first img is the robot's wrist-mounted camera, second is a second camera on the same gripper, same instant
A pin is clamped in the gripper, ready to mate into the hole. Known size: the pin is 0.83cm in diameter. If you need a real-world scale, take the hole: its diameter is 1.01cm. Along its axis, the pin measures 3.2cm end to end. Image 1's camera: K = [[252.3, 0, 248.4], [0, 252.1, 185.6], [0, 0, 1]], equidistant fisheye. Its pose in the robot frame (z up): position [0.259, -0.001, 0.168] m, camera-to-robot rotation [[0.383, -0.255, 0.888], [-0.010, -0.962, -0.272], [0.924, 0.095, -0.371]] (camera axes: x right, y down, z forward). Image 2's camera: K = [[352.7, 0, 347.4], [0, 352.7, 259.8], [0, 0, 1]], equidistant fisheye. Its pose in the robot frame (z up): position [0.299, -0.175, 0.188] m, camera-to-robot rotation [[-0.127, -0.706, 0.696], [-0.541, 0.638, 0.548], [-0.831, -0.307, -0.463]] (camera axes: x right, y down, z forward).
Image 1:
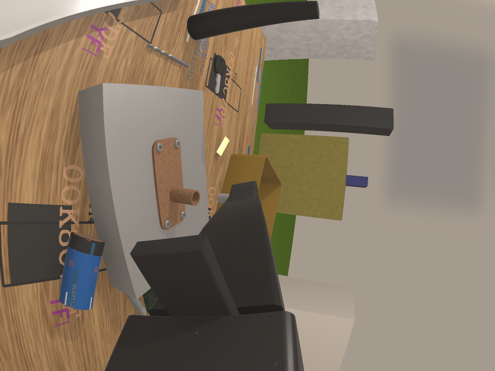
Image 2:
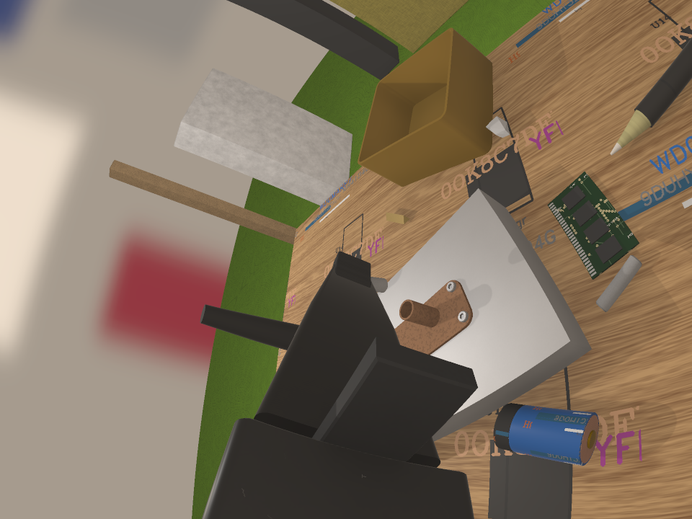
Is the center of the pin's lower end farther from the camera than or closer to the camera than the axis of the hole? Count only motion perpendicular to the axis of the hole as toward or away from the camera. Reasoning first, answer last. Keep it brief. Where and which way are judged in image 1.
Image 1: tip at (219, 198), hole at (195, 197)
Image 2: tip at (384, 285), hole at (406, 309)
Let g be the gap along the axis, d the offset away from image 1's camera, and s the offset downward in image 1
s ≈ -2.2 mm
In image 1 it looks 19.2 mm out along the axis: 0.83 g + 0.55 d = 19.2
In image 2 it looks -9.5 mm across the axis (down is positive): -0.91 d - 0.42 s = -9.5
Solving: g = 15.5 mm, d = 11.5 mm
Answer: farther
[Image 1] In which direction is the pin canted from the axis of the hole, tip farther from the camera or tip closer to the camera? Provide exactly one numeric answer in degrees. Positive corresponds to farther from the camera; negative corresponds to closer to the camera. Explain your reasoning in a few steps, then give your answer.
Tip at (219, 198)
10 mm back along its center line: (229, 199)
If it were straight, that would be at (230, 199)
The difference has a component of 1.0 px closer to the camera
At about 0.55 px/mm, that's 1.0 / 0.55 = 1.8 mm
Its rear end leans asin(1.8 / 10) = 10° that way, so its tip points farther from the camera
Answer: 10
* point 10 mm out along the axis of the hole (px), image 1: (206, 199)
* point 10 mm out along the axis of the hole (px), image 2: (393, 305)
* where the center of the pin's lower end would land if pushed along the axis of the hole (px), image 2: (404, 292)
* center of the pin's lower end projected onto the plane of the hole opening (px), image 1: (203, 196)
